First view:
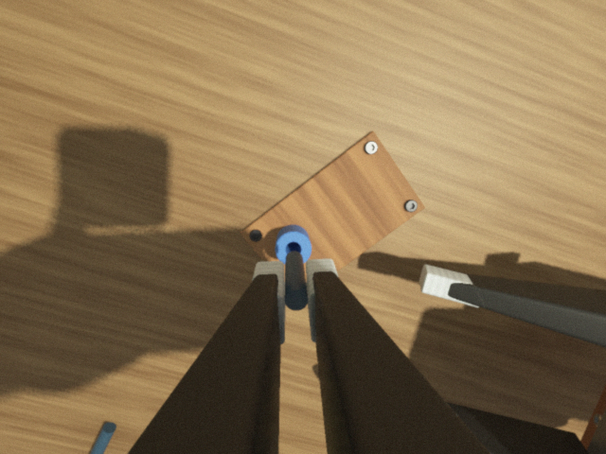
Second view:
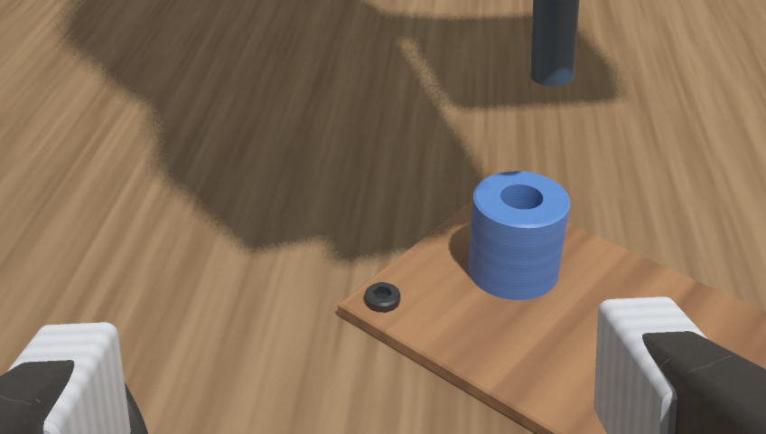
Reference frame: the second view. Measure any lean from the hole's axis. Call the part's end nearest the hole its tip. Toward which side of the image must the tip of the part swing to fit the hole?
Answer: Left
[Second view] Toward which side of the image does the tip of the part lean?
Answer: Right
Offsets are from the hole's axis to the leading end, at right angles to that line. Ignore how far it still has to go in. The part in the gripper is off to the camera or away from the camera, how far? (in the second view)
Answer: Away from the camera, 1.1 mm.
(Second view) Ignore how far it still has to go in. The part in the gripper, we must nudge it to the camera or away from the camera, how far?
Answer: To the camera, 1.1 mm.
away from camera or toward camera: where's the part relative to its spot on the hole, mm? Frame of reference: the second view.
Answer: away from camera, 1.1 mm
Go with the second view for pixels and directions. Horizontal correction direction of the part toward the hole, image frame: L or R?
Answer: L
